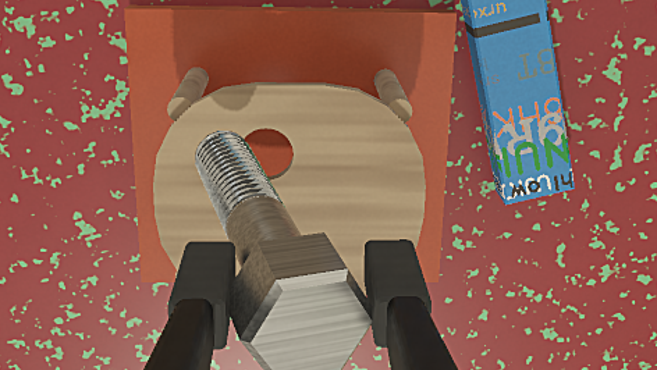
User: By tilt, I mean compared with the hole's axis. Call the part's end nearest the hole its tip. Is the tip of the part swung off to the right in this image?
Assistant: No.

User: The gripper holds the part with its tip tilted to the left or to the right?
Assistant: The tip is tilted to the left.

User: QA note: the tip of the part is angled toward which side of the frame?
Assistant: Left

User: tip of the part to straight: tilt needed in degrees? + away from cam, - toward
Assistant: +4°

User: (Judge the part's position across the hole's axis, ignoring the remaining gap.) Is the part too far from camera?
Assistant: No

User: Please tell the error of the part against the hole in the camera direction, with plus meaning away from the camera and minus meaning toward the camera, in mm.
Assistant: -1.9 mm

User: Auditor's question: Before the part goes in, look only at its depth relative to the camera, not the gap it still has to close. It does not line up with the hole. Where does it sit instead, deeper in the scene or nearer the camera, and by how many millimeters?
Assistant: Nearer the camera, 1.9 mm

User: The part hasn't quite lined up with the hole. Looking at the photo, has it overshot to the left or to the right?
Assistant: It has overshot to the left.

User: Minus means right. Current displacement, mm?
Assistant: 7.9 mm
